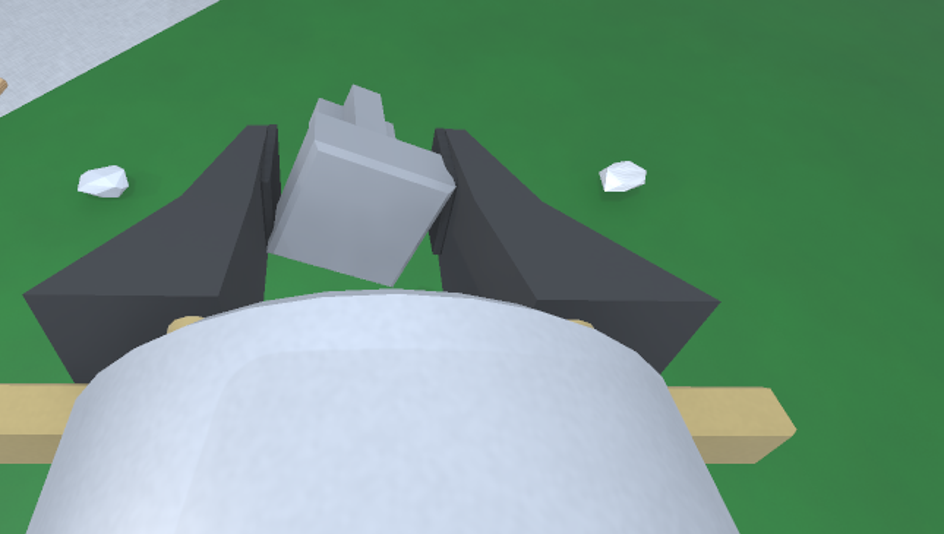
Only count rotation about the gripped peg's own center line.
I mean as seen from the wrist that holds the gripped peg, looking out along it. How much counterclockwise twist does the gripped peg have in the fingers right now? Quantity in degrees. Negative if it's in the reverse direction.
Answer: -20

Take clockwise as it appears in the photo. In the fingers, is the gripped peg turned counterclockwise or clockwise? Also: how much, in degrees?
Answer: 20 degrees clockwise
